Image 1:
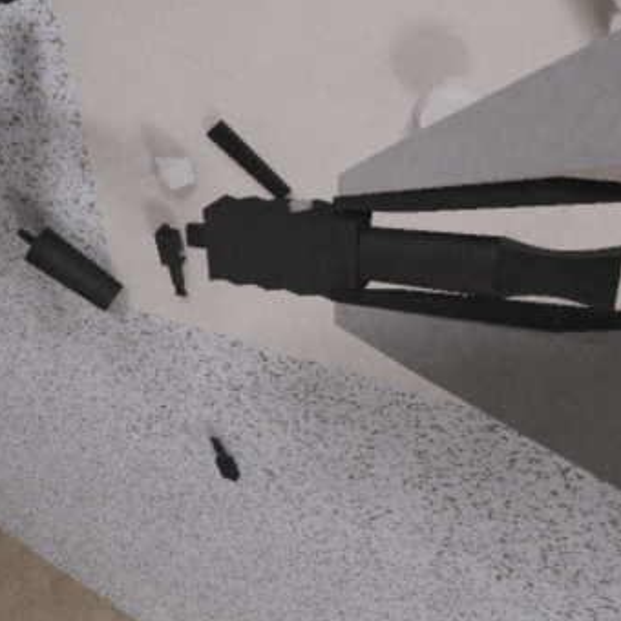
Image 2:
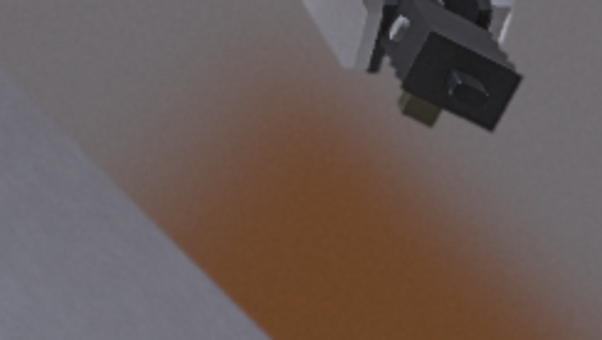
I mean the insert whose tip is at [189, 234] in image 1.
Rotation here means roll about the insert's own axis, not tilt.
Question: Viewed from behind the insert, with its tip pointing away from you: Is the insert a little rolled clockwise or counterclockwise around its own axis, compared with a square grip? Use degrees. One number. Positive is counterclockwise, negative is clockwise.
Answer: 22

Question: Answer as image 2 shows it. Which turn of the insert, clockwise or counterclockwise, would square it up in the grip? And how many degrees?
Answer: counterclockwise, 22°
